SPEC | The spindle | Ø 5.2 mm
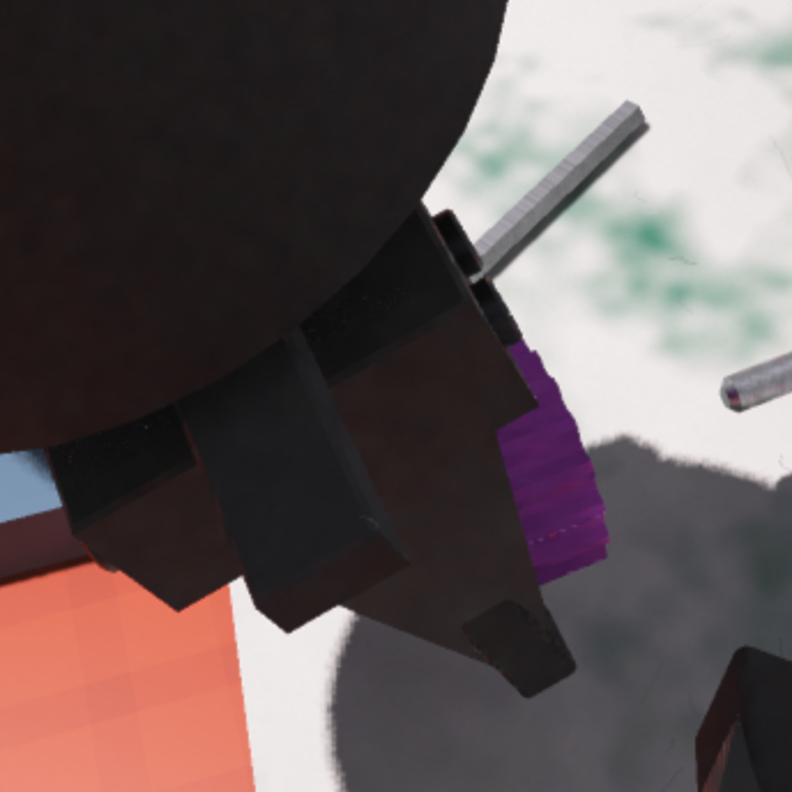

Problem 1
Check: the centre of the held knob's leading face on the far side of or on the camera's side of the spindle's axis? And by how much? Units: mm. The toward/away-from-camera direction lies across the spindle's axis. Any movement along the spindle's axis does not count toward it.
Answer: camera's side, 7 mm
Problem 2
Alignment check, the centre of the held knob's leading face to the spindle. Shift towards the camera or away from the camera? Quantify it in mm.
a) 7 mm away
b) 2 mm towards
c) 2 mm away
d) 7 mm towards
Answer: a
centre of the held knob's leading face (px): (557, 449)
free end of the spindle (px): (724, 397)
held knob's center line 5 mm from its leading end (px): (520, 464)
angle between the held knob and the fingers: 74°
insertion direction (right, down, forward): [0.90, -0.36, 0.25]
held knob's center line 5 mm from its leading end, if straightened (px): (520, 463)
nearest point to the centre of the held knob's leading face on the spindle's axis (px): (551, 465)
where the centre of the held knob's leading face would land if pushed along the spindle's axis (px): (736, 380)
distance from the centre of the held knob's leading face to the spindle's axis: 7 mm
